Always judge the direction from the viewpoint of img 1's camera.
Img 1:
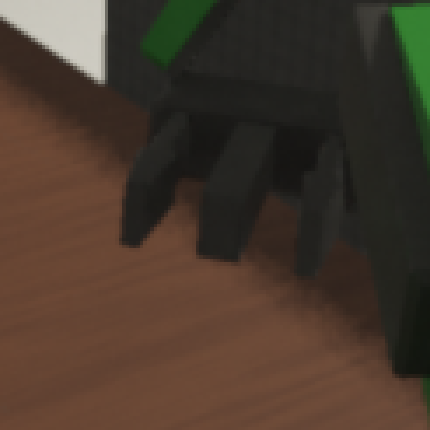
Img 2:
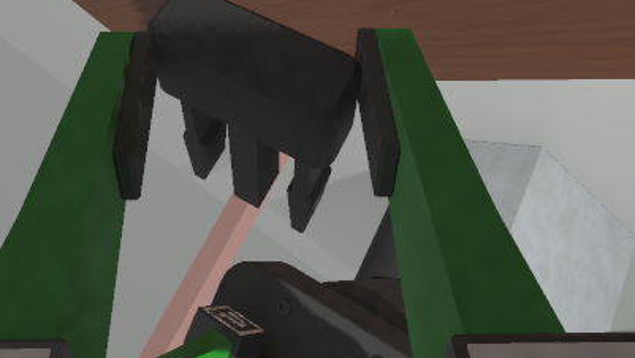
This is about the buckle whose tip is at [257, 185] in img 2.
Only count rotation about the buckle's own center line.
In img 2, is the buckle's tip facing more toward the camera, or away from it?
away
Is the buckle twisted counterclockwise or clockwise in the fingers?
counterclockwise
